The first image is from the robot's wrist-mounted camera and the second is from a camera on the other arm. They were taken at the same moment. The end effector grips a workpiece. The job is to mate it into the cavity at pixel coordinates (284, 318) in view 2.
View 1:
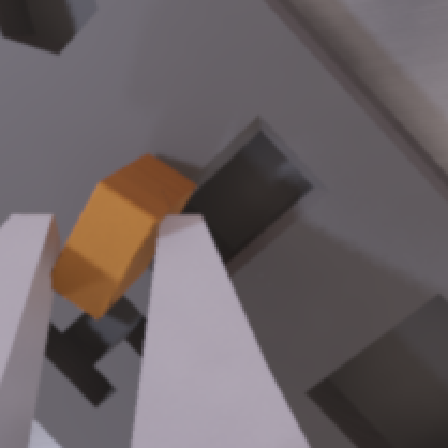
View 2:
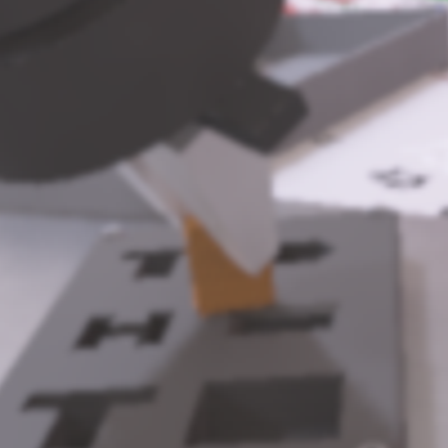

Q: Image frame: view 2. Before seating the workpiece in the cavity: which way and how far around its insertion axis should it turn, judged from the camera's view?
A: clockwise 14°
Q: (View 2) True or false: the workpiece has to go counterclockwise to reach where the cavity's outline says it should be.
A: False.
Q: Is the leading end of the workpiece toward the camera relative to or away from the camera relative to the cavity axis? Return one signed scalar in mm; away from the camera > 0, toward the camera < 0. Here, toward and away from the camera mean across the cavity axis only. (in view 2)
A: +10.6
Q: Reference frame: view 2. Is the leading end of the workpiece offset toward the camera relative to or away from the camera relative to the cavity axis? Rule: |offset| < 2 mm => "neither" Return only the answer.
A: Away
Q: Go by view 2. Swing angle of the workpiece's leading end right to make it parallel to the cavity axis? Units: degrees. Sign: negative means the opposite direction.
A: 0
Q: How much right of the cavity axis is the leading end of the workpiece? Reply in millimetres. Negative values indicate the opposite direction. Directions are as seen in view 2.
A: -10.9
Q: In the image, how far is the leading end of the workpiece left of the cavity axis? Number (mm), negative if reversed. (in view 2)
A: +10.9
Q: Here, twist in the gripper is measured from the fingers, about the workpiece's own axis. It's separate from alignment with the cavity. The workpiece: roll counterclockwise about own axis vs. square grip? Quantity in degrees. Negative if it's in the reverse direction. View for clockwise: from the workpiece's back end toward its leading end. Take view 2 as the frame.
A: -31
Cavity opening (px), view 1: (238, 204)
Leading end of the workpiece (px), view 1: (146, 213)
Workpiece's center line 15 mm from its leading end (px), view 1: (114, 240)
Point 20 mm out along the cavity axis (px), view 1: (208, 241)
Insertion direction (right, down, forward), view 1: [0.22, -0.29, 0.93]
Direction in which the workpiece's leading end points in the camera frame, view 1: [0.22, -0.29, 0.93]
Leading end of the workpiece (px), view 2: (234, 303)
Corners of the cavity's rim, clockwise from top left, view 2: (241, 311), (333, 305), (330, 325), (235, 332)
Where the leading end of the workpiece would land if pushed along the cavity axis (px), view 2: (235, 307)
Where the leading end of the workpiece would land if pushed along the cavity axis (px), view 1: (148, 211)
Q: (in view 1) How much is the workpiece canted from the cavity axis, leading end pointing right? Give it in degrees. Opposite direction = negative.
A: 0
